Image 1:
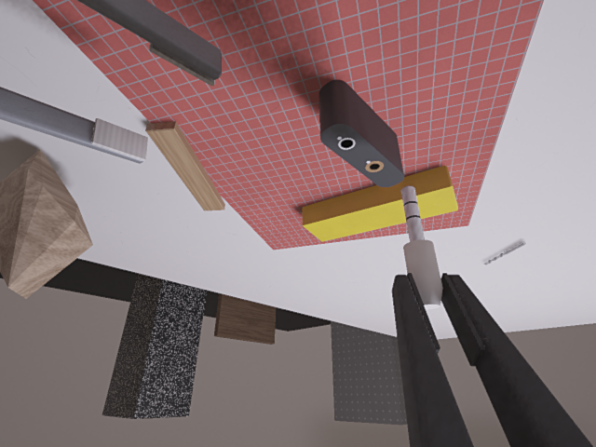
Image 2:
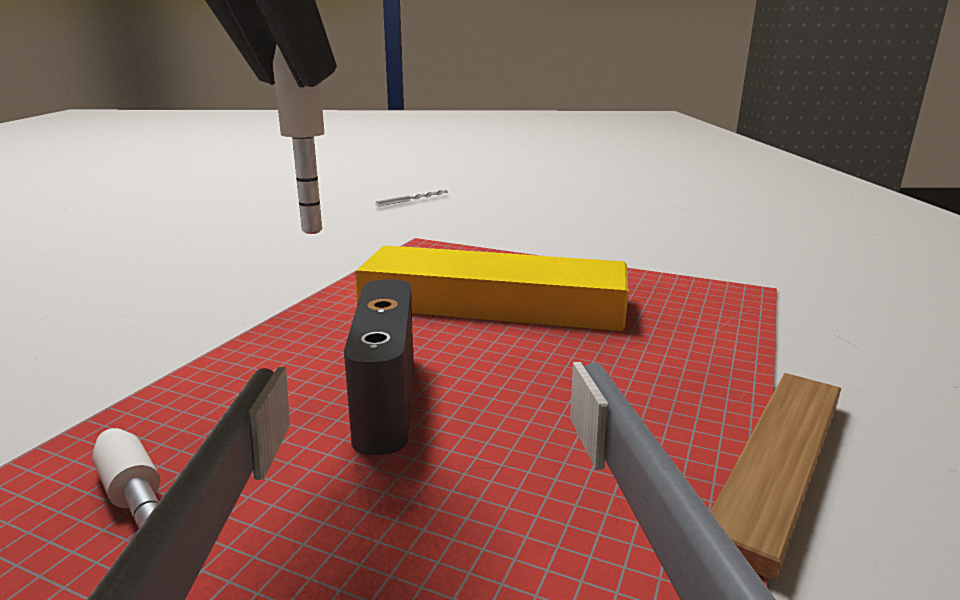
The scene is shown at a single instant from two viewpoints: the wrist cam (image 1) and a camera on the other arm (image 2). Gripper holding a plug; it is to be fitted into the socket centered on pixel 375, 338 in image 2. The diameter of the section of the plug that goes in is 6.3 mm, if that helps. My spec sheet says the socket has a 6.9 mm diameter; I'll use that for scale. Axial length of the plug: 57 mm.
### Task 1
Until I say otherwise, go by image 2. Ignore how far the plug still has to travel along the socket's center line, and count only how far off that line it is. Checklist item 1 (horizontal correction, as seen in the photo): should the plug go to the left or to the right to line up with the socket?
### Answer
Right
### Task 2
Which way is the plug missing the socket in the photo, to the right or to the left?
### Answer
It's missing it to the left.
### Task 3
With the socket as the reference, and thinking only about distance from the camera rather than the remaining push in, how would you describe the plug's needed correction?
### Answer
Closer to the camera
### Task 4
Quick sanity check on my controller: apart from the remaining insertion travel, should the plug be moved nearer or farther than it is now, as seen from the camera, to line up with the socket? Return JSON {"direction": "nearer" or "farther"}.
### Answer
{"direction": "nearer"}
